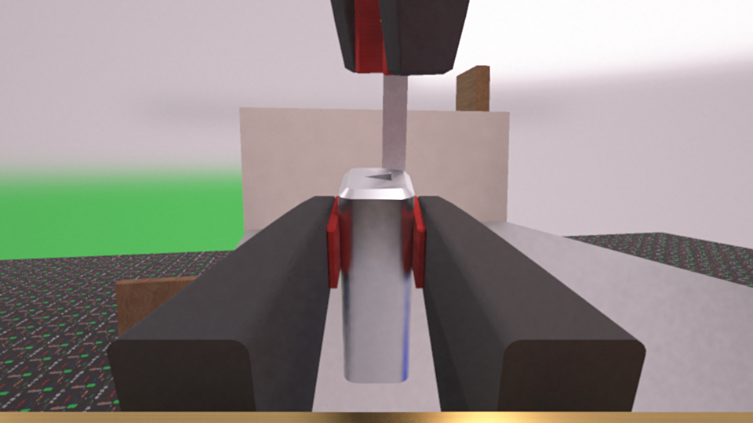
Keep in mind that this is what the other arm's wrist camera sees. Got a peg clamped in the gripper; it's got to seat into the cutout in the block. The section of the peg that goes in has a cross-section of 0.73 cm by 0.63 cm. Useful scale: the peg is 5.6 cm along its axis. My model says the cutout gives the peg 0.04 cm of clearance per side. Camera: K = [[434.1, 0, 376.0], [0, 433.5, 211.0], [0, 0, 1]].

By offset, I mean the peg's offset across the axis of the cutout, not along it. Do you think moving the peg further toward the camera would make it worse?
No
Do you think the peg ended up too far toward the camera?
No
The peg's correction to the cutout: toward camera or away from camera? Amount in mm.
Toward camera, 8.5 mm.
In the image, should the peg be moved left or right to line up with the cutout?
Left
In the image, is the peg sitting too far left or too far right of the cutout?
Right
